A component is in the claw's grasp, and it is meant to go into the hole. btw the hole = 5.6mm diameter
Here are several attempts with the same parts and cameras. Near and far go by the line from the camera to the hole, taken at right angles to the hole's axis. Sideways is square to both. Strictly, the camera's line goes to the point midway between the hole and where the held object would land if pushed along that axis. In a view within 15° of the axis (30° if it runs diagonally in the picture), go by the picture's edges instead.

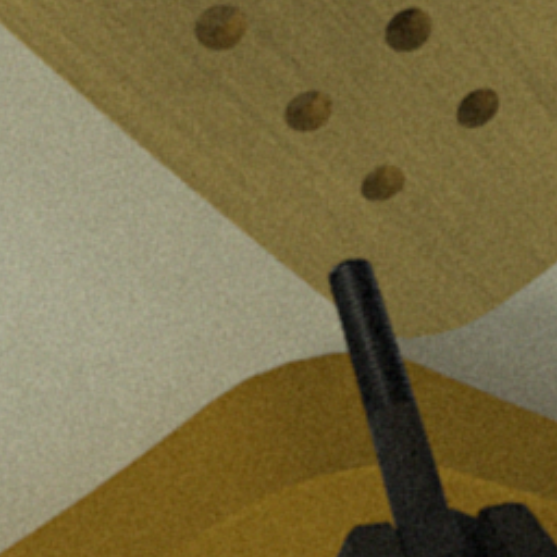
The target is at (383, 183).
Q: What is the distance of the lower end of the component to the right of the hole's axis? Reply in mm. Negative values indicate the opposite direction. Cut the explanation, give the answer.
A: -7

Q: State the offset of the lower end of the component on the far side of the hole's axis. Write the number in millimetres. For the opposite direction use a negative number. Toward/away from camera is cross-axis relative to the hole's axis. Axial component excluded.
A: -5

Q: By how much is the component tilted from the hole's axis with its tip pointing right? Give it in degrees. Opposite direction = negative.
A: 2

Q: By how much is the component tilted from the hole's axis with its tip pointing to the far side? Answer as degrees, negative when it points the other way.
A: -5

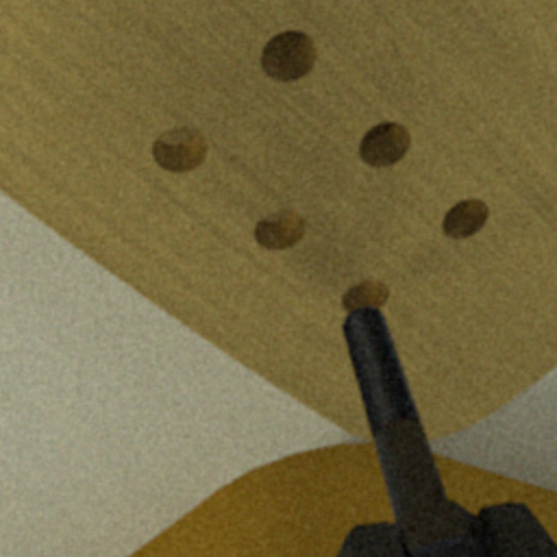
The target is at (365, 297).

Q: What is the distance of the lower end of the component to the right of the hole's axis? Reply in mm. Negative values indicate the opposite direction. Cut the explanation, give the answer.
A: -1

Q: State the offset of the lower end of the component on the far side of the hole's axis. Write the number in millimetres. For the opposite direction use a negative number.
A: -1

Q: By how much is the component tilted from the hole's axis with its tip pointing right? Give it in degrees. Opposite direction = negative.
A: 0

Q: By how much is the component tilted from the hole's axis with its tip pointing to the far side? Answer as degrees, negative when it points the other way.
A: 7
